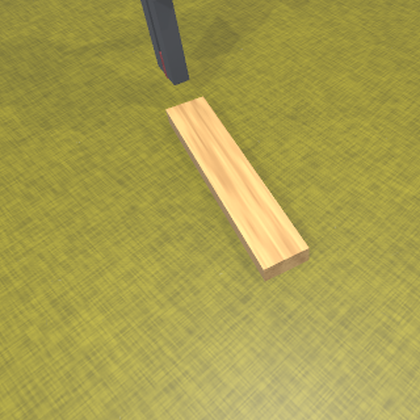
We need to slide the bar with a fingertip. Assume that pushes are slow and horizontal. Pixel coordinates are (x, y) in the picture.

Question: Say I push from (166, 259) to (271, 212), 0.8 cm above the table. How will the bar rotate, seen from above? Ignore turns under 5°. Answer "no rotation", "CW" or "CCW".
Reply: CCW
